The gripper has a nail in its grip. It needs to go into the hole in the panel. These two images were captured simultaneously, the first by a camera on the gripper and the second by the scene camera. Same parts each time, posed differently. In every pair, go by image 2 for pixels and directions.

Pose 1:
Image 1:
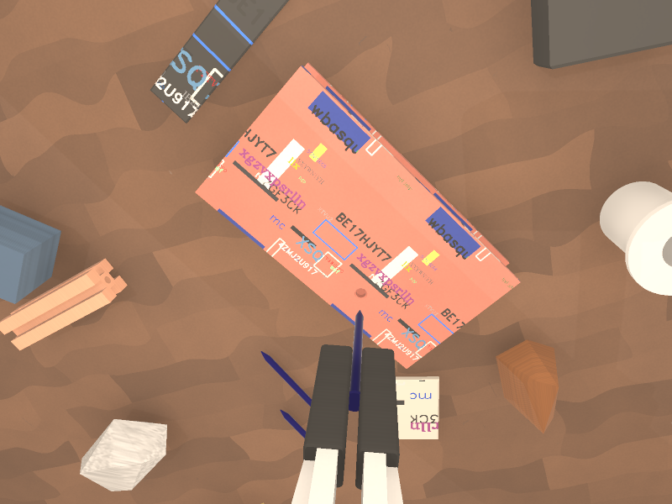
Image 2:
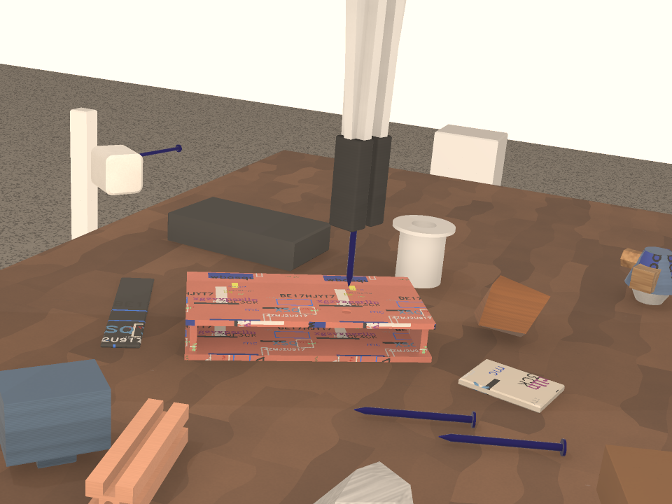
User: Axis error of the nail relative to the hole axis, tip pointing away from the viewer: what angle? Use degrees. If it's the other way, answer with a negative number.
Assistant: 0
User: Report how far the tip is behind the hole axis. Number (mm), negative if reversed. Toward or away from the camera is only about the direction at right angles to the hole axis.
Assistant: 0.0
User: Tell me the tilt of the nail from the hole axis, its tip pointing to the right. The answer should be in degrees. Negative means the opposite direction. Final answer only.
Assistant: 0
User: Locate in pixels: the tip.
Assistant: (348, 286)
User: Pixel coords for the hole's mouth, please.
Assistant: (346, 311)

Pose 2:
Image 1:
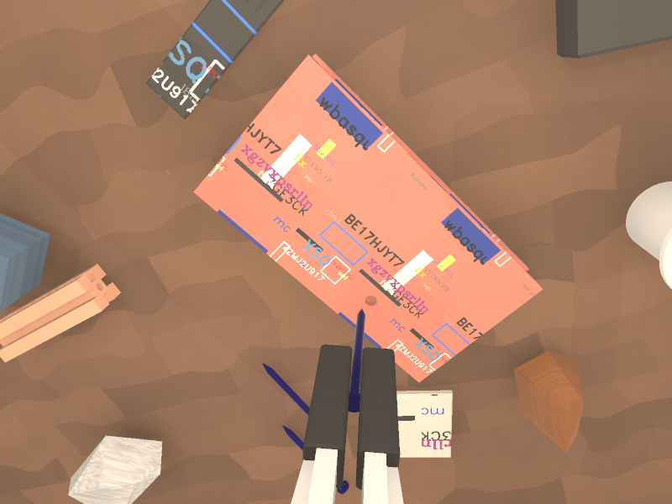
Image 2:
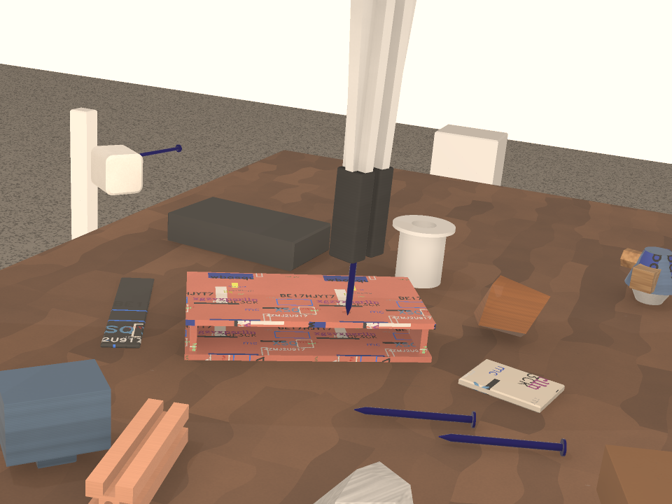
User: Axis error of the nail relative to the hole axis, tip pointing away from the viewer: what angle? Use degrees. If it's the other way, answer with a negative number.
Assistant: 2
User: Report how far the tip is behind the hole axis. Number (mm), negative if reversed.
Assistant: -4.4
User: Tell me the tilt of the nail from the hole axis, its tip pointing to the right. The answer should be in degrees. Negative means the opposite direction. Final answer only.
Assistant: -1
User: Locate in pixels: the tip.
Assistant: (347, 314)
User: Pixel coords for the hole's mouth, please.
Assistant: (346, 311)

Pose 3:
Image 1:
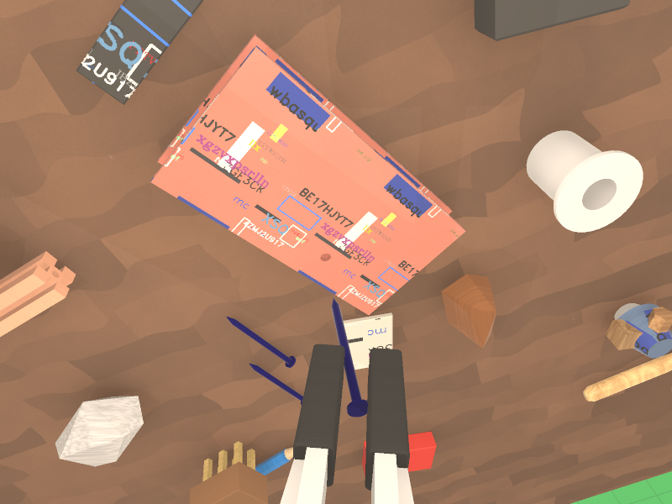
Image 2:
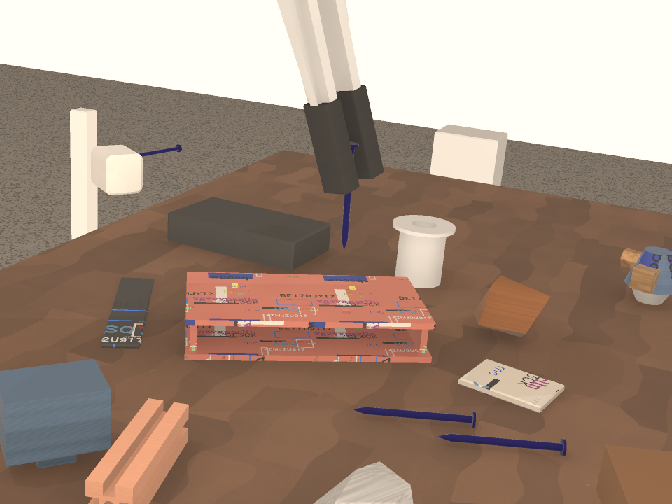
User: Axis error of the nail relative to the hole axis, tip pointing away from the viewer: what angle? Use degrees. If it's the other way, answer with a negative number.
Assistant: 0
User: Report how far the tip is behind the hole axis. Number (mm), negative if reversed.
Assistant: 1.0
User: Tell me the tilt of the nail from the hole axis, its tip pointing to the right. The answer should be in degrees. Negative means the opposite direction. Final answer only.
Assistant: 1
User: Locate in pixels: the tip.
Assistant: (344, 249)
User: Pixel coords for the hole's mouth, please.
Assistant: (346, 311)
